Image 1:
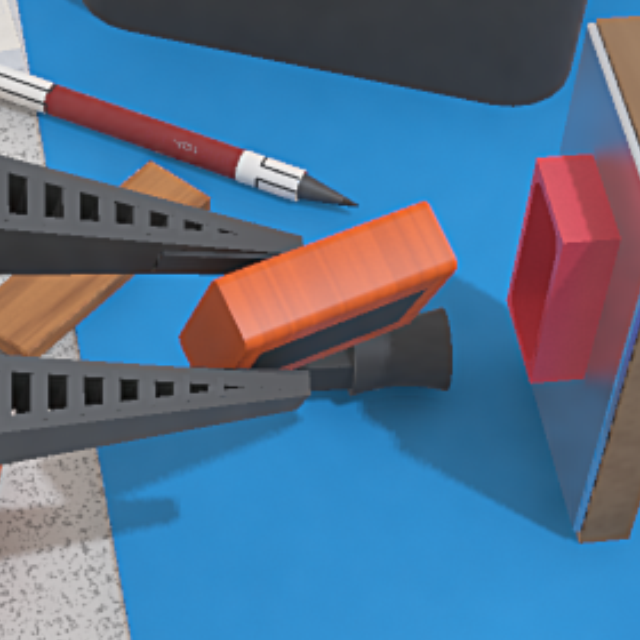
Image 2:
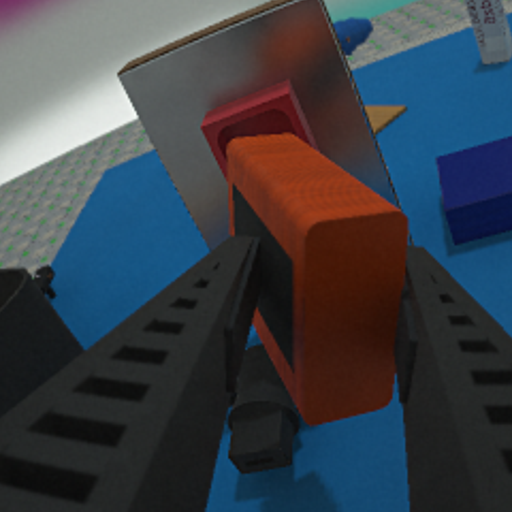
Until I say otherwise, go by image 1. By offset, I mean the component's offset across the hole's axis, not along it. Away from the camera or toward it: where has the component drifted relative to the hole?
Toward it
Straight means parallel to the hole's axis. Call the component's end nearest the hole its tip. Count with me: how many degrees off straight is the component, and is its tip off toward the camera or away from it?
13.9 degrees, away from the camera.
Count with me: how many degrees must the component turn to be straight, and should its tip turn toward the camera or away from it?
13.9 degrees, toward the camera.
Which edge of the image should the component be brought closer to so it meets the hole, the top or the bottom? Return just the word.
bottom
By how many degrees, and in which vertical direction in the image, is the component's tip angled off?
15.0° up
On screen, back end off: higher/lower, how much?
Lower, 15.0°
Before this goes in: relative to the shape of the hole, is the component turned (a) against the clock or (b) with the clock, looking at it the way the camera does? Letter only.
b
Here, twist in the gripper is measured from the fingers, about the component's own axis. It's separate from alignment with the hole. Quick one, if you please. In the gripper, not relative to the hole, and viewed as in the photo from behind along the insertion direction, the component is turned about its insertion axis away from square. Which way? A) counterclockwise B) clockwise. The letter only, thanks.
A
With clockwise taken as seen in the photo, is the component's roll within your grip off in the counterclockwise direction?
Yes
